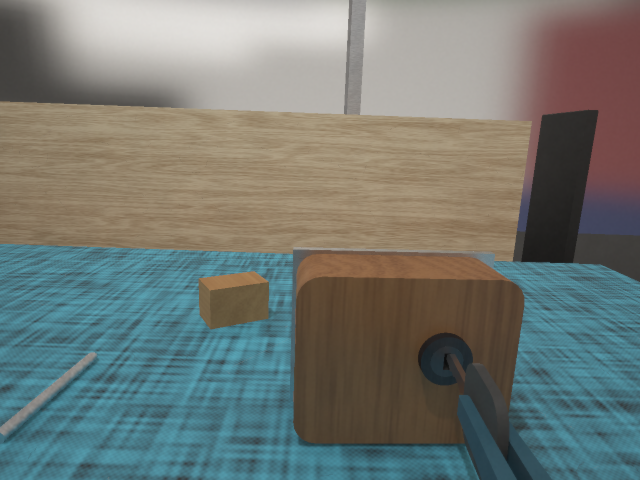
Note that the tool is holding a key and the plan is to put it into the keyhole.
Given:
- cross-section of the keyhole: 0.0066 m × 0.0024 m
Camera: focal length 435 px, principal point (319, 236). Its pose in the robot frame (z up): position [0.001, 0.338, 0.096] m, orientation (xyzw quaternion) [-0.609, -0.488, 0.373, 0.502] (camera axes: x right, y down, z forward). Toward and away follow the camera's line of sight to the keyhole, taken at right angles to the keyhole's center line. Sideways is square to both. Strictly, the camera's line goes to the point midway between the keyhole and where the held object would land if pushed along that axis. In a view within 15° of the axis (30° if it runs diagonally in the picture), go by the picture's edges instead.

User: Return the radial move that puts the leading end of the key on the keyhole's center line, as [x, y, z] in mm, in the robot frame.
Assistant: [-0.1, -0.7, -1.8]

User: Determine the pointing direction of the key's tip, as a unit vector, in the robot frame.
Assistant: [-0.96, 0.28, 0.01]

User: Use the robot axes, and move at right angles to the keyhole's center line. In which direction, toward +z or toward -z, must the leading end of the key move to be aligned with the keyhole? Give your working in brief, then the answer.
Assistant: Move to the right ≈ -1.6 mm, along [0.16, 0.79, 0.59]
Move further from the camera ≈ 1.1 mm, along [0.12, 0.58, -0.80]
z: -1.6 × 0.59 + 1.1 × -0.8 = -1.8 mm
Answer: -z

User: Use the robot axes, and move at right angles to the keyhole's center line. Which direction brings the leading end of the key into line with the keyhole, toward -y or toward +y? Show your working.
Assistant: Move to the right ≈ -1.6 mm, along [0.16, 0.79, 0.59]
Move further from the camera ≈ 1.1 mm, along [0.12, 0.58, -0.80]
y: -1.6 × 0.79 + 1.1 × 0.58 = -0.6 mm
Answer: -y

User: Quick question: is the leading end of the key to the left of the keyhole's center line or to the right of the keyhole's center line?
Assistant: Right

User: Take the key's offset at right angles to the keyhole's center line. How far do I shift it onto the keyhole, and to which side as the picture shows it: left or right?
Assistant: 1.6 mm to the left

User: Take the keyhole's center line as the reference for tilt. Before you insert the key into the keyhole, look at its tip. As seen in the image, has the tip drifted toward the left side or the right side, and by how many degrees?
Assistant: The right side, 4 degrees

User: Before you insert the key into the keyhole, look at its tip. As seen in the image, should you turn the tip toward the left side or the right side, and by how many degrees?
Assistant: The left side, 4 degrees

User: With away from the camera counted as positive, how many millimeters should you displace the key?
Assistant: 1.1 mm

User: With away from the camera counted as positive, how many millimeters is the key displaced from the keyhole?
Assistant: -1.1 mm
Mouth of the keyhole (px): (446, 361)
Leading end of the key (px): (449, 357)
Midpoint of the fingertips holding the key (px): (473, 402)
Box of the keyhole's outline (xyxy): [442, 353, 451, 370]
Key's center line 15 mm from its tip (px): (460, 379)
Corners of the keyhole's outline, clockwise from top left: (444, 353), (451, 353), (449, 370), (442, 369)
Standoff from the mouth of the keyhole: 0.2 mm
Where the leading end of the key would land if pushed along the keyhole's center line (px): (449, 357)
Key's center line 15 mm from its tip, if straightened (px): (464, 379)
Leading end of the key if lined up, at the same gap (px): (447, 362)
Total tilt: 5 degrees
